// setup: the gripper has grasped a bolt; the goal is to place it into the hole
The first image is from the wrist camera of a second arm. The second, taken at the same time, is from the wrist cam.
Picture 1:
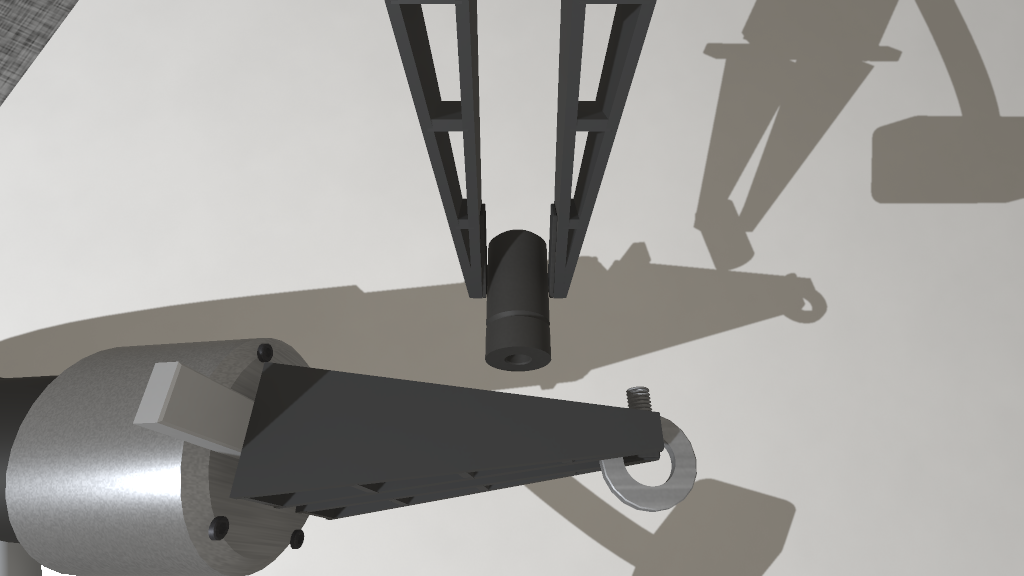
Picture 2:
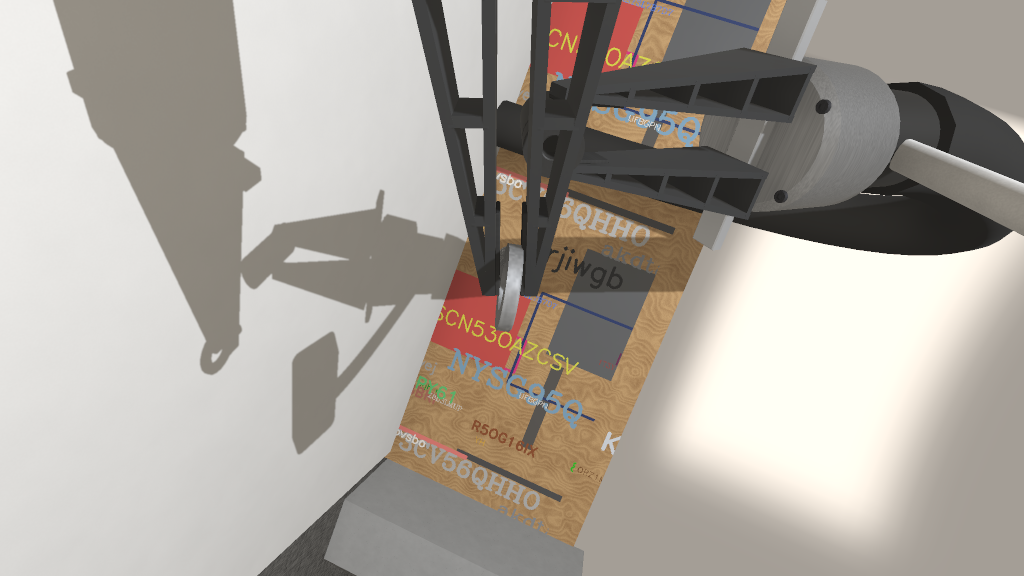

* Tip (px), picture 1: (637, 390)
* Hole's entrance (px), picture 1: (518, 359)
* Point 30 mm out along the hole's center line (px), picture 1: (519, 485)
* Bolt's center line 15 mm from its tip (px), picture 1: (645, 449)
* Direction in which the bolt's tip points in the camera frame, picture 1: [-0.01, -0.86, 0.51]
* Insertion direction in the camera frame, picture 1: [0.00, -0.87, 0.50]
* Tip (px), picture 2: (508, 254)
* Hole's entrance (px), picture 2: (553, 148)
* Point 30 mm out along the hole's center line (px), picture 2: (564, 187)
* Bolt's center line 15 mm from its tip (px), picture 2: (508, 282)
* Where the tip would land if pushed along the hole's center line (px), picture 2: (508, 246)
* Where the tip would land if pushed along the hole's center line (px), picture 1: (634, 369)

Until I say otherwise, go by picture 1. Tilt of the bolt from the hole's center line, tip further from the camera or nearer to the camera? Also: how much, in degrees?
0 degrees

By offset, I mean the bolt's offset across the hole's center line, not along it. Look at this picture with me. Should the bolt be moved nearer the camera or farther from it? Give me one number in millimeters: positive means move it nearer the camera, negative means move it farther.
+11.2 mm

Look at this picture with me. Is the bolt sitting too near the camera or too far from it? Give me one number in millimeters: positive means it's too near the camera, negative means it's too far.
-11.2 mm
